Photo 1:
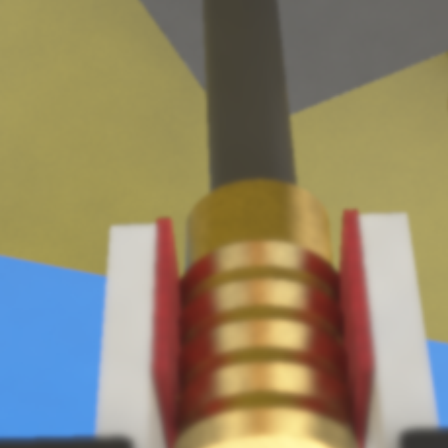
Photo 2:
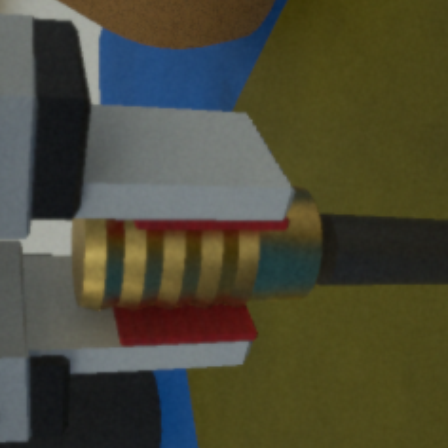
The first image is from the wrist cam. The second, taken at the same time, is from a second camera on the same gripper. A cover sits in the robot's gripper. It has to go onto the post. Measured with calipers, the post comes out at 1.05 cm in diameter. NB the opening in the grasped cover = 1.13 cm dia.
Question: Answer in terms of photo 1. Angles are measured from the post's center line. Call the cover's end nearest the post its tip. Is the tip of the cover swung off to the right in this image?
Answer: Yes.
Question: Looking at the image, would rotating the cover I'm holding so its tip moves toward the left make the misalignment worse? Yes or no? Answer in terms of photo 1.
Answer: No
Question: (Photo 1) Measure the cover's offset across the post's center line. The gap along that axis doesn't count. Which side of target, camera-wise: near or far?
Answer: Near.
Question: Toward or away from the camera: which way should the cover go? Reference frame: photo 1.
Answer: Away from the camera
